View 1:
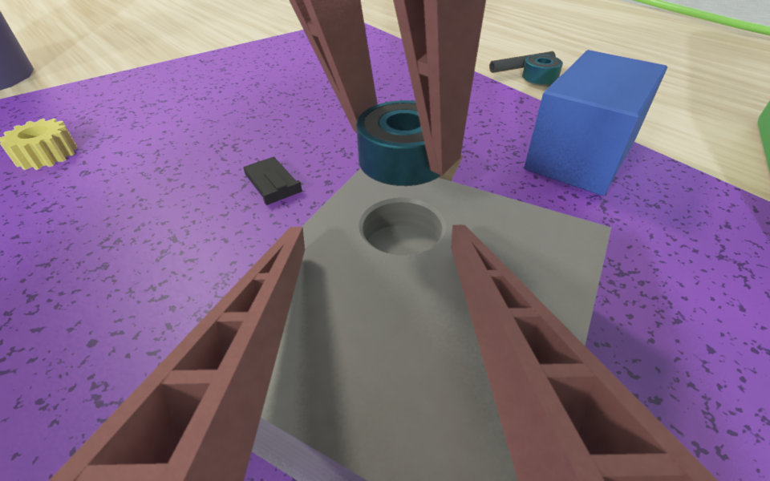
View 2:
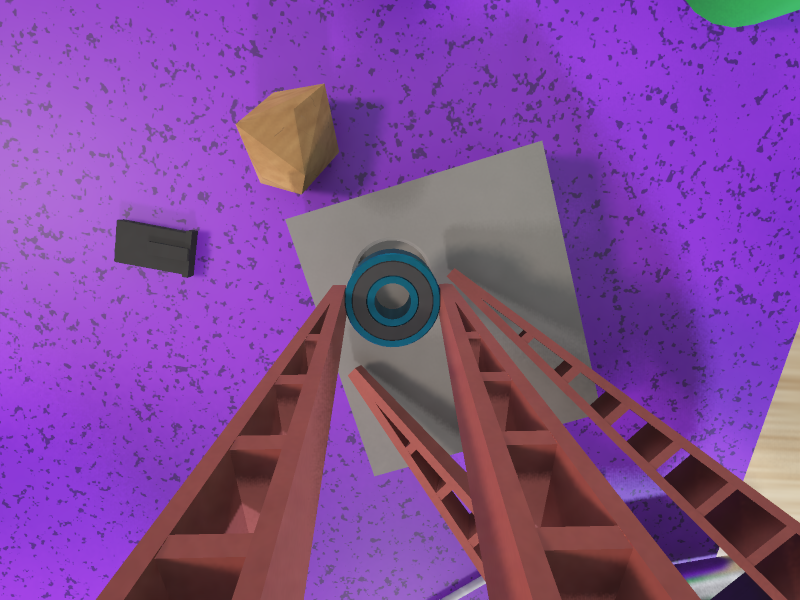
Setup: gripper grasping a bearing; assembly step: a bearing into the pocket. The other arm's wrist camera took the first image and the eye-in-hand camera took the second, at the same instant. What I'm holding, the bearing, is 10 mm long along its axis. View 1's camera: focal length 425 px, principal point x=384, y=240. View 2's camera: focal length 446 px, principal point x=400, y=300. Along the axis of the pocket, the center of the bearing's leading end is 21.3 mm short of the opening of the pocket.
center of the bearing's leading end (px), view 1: x=403, y=159
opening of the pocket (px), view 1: x=402, y=224
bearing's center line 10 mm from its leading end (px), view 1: x=404, y=121
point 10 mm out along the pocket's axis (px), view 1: x=403, y=195
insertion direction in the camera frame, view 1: [0.01, 0.72, 0.69]
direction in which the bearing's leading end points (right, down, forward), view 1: [0.01, 0.72, 0.69]
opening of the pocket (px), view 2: x=392, y=278
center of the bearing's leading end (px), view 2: x=392, y=292
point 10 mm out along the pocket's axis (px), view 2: x=392, y=284
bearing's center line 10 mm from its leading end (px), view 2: x=392, y=301
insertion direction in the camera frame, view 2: [-0.02, -0.21, 0.98]
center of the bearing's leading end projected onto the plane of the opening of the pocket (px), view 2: x=392, y=278
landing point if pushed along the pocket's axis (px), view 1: x=402, y=224
